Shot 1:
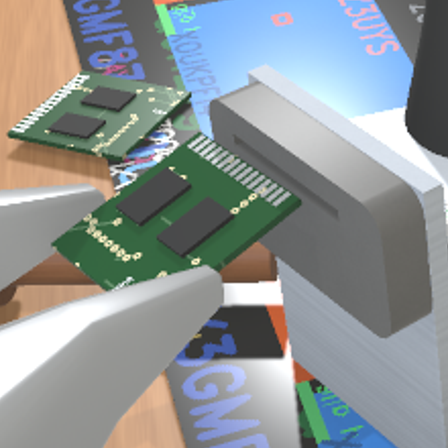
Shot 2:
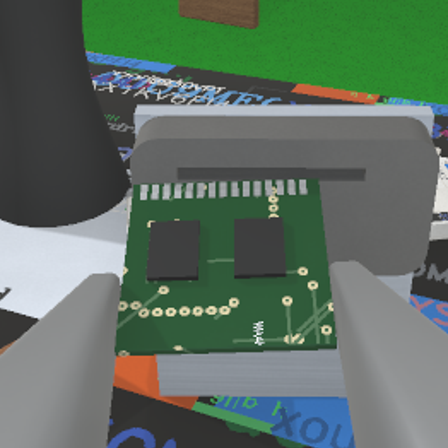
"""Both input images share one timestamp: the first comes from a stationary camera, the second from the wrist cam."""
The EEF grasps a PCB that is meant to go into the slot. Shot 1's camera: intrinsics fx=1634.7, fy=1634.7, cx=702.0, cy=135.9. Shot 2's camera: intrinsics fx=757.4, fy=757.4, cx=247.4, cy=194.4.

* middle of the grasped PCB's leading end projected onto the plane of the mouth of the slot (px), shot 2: (226, 177)
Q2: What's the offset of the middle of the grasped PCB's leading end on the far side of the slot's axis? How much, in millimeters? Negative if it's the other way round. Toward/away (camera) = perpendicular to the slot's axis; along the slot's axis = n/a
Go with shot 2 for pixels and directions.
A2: 0.8
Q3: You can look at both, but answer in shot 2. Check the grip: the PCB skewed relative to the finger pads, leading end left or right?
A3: right
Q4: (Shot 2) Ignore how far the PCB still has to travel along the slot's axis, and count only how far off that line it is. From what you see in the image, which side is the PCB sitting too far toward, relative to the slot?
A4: The left
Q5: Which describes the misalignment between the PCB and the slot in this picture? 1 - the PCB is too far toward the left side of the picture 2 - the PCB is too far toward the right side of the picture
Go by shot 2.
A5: 1
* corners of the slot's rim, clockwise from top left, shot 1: (233, 133), (337, 210), (339, 222), (235, 145)
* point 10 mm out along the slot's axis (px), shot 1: (237, 198)
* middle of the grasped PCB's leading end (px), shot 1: (250, 166)
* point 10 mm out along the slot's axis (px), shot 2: (271, 203)
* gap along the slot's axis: 2.3 mm
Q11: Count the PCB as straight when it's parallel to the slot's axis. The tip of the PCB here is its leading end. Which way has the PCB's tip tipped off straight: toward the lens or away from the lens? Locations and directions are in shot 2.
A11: Toward the lens, by 15°.
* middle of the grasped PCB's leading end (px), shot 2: (226, 183)
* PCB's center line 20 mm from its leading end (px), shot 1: (163, 233)
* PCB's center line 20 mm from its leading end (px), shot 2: (225, 273)
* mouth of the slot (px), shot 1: (284, 176)
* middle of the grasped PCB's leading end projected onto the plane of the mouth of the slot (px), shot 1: (260, 161)
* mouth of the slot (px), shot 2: (271, 174)
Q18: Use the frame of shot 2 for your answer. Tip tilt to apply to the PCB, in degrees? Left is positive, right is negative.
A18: -2°
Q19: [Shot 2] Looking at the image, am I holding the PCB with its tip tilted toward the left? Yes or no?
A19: Yes
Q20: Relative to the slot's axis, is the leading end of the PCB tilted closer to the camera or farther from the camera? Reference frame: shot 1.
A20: closer
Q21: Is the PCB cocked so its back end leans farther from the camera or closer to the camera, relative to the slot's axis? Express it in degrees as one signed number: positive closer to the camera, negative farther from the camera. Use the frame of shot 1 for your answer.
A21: -8
